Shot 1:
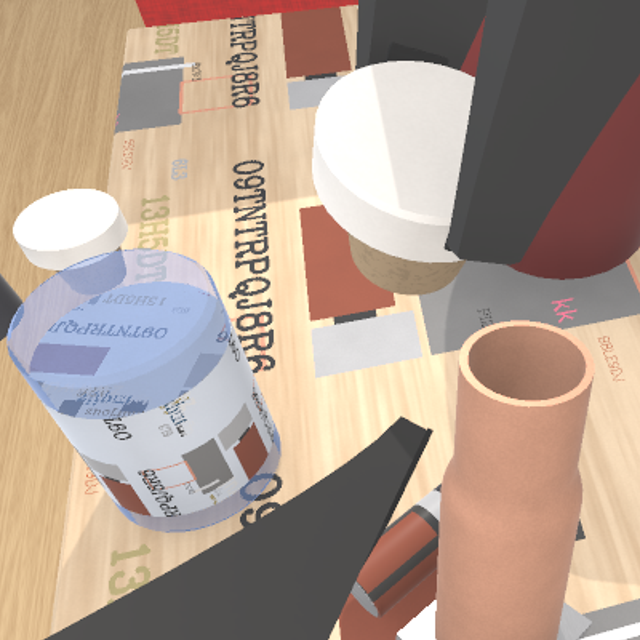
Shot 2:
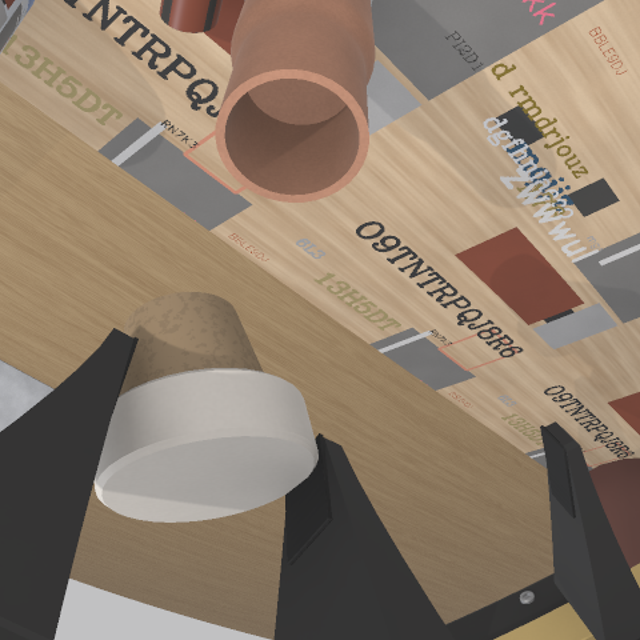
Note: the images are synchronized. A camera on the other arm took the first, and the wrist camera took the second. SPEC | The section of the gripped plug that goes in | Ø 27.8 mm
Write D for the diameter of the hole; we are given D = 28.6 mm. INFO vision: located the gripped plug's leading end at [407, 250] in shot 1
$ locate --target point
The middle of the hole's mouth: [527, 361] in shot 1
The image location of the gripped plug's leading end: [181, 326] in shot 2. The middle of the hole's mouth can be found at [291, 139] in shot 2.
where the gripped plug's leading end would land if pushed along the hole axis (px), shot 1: [406, 380]
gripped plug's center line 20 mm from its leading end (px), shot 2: [196, 417]
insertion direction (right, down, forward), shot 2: [0.09, -0.63, 0.77]
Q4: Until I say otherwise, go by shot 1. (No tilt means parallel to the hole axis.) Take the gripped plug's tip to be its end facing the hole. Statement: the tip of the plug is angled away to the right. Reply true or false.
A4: false
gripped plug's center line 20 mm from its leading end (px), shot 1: [421, 185]
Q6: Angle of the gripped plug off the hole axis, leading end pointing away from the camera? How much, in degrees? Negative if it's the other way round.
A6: 19
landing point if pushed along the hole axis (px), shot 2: [208, 219]
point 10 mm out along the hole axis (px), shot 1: [531, 328]
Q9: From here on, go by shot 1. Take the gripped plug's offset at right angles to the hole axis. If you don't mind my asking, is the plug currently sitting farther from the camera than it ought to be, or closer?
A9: closer
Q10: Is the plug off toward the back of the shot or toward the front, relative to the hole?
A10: Toward the front
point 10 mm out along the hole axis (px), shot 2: [288, 164]
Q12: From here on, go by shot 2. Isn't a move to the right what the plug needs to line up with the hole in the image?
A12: Yes
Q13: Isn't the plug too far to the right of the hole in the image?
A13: No
